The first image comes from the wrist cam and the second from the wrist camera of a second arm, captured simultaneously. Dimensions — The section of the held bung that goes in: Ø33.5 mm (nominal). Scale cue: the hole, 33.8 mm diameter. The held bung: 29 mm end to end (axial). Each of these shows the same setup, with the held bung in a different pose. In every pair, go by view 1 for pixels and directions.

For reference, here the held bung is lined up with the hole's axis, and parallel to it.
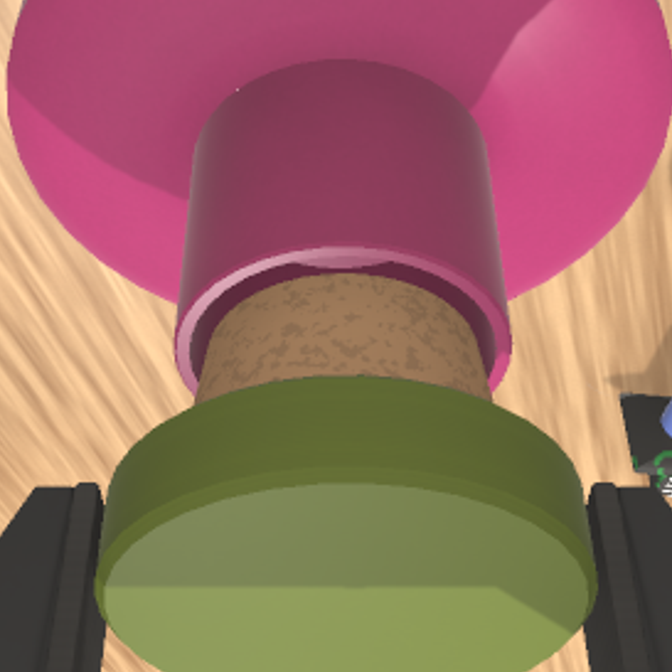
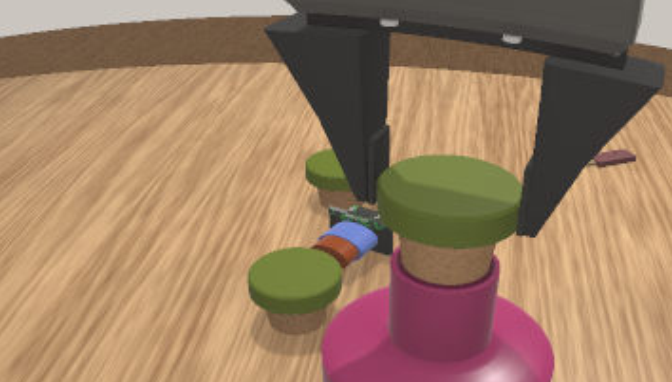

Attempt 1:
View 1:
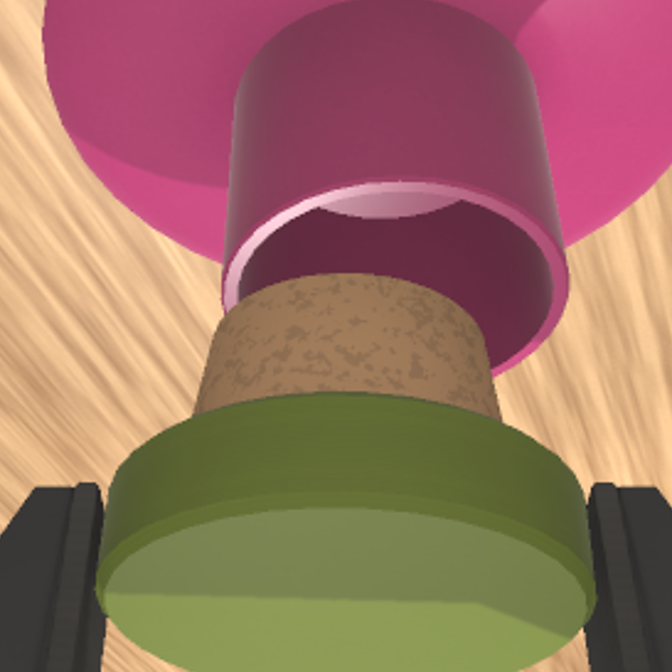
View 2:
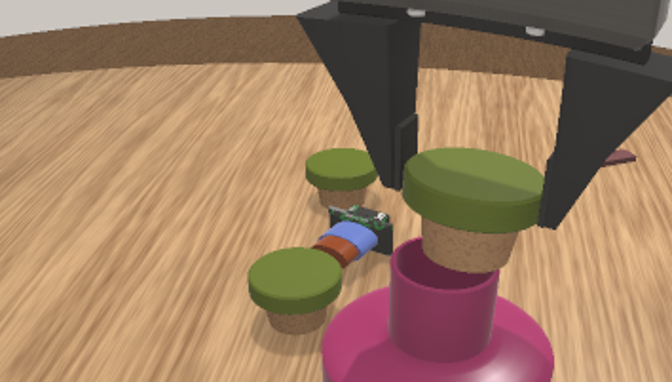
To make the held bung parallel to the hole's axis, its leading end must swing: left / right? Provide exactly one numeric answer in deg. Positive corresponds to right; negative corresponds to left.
-2

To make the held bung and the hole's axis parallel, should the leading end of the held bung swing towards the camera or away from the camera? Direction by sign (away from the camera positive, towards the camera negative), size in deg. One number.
4

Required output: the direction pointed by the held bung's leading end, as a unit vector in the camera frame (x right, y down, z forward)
[0.02, -0.76, 0.64]

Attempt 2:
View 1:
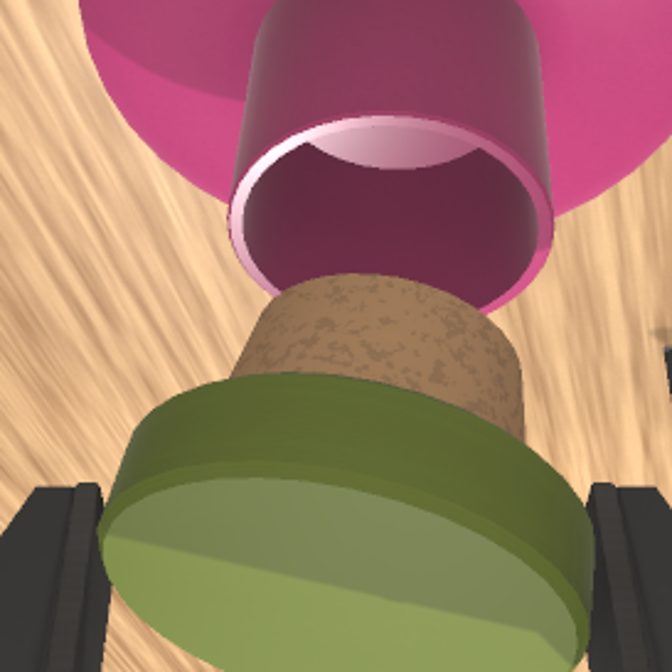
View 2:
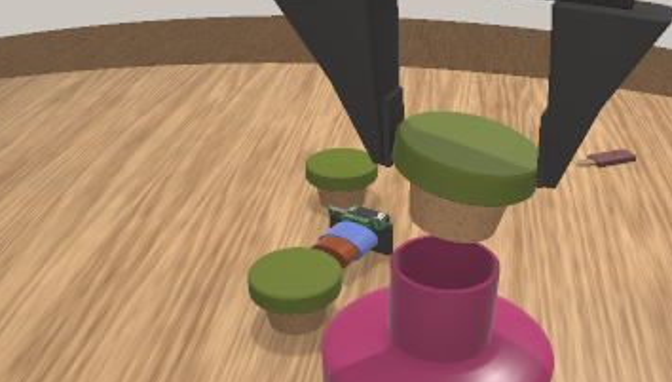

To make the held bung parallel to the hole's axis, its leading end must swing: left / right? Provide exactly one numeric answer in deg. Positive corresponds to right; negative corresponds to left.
-8

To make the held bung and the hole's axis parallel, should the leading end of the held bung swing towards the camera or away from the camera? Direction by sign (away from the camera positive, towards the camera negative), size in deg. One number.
0

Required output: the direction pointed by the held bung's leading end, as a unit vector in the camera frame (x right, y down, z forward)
[0.20, -0.71, 0.68]

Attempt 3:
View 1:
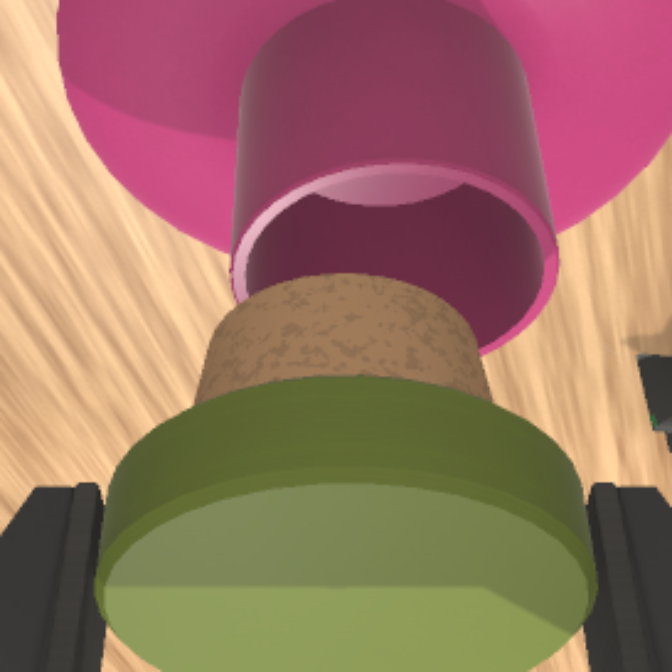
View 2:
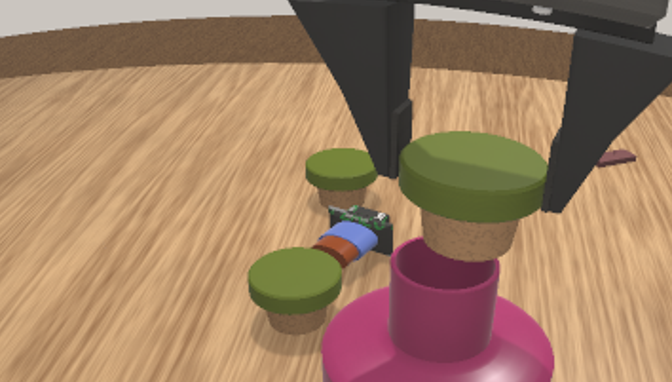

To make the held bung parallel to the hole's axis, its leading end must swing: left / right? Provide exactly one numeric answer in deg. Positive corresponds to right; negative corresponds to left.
0

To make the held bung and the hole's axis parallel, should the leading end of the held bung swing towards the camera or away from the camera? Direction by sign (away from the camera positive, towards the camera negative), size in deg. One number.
0

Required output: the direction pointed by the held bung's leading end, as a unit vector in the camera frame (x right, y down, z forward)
[0.00, -0.71, 0.70]
